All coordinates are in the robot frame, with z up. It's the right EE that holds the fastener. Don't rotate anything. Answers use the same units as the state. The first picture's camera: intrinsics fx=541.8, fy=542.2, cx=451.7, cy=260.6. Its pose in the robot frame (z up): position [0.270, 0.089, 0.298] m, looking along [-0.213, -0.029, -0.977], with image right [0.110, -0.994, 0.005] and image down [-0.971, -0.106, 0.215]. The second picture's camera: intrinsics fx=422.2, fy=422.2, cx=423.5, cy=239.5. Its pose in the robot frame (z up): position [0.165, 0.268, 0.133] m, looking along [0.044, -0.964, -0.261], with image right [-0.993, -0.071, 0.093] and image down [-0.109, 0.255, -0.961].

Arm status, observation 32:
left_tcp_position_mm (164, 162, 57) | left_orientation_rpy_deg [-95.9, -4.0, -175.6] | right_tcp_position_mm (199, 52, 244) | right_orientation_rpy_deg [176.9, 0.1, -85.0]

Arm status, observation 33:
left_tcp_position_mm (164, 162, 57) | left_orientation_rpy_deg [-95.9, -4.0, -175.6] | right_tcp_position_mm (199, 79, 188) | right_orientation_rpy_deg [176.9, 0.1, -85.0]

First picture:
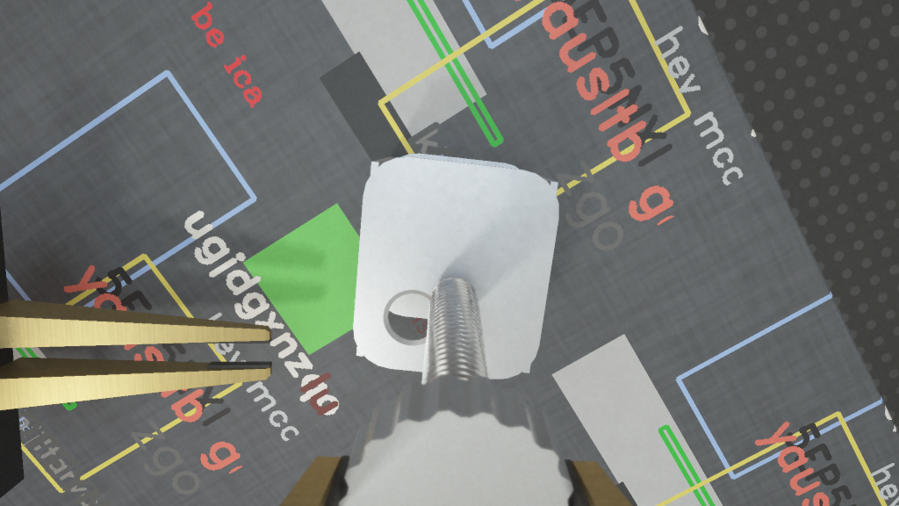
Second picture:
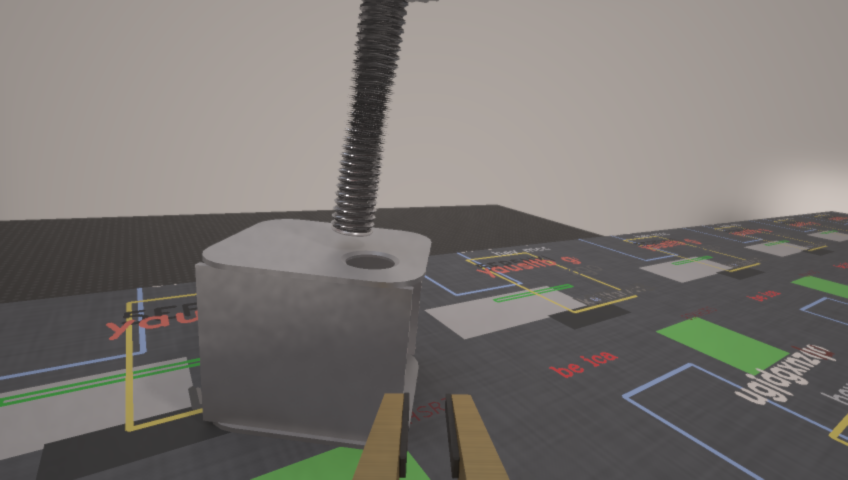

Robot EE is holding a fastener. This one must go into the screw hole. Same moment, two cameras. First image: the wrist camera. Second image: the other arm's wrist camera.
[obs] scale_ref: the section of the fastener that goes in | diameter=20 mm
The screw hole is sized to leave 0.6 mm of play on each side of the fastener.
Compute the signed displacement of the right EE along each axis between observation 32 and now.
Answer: (0, 27, -56)
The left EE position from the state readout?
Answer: (164, 162, 57)
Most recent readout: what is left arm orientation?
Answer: [-95.9, -4.0, -175.6]
